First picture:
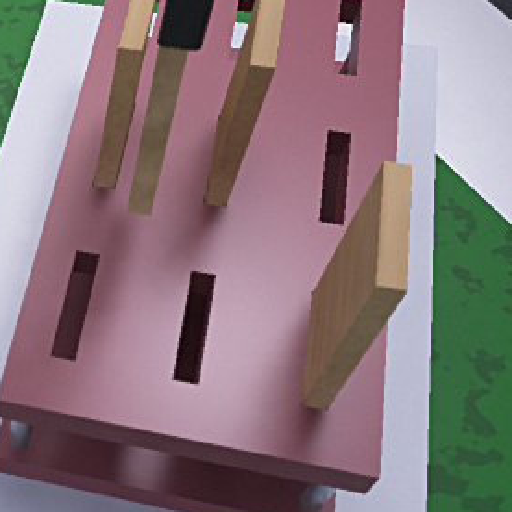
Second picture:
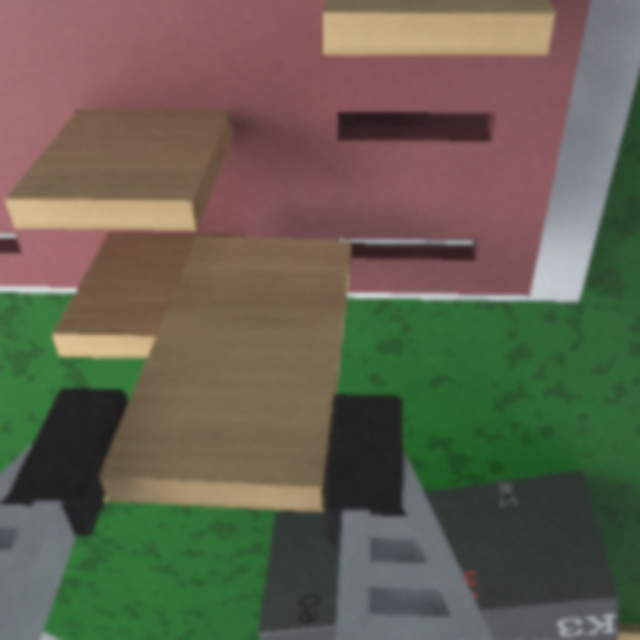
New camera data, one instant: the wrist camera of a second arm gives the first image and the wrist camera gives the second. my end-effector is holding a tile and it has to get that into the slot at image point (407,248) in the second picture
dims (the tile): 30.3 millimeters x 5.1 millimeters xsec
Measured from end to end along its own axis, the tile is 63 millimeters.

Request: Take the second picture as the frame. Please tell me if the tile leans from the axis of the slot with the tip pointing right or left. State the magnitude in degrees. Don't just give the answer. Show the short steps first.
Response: Tip at (274, 249)
50 mm back along its center line: (229, 426)
If it were straight, that would be at (237, 421)
The difference has a component of 8.7 px left
At about 6.74 px/mm, that's 8.7 / 6.74 = 1.3 mm
Its rear end leans asin(1.3 / 50) = 1° that way, so its tip points right
=> 1 degree right

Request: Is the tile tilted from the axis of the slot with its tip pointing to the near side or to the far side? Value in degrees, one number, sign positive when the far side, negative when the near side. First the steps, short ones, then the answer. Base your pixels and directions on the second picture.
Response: If it were straight, the tile would be seen about 30° from end-on
It's seen about 32° from end-on
Its rear end leans 32 - 30 = 2° to the far side, so its tip points to the near side
=> -2

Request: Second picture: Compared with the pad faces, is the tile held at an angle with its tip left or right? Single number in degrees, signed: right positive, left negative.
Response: 2

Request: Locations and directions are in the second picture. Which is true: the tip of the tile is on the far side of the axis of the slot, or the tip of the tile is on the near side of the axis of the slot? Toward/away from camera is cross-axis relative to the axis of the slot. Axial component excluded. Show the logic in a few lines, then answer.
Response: The second picture: tip at (274, 249), slot at (407, 248)
The first picture: tip at (148, 165), slot at (75, 303)
Let g be the gap along the axis, d the offset away from the second picture's camera, and s the offset to the right in the second picture
s ≈ -27.7 mm
In the second picture it looks -1.7 mm out along the axis: 0.49 g + 0.86 d + 0.15 s = -1.7
In the first picture it looks 31.7 mm out along the axis: 0.63 g + 0.09 d - 0.77 s = 31.7
Solving: g = 17.5 mm, d = -7.1 mm
=> near side

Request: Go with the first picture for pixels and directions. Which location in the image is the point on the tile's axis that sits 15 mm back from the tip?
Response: (161, 107)

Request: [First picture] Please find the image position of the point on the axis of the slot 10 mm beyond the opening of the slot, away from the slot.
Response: (81, 274)

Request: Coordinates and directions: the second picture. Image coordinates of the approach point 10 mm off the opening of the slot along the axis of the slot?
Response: (408, 272)

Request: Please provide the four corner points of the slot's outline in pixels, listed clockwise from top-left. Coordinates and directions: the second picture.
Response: (338, 235), (478, 237), (475, 260), (338, 258)

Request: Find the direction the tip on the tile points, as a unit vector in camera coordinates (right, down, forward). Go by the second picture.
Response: [0.07, -0.71, 0.70]

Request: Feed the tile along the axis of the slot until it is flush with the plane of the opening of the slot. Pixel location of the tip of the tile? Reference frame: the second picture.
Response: (283, 208)

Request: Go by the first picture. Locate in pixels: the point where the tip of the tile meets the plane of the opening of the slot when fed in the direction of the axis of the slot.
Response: (135, 221)
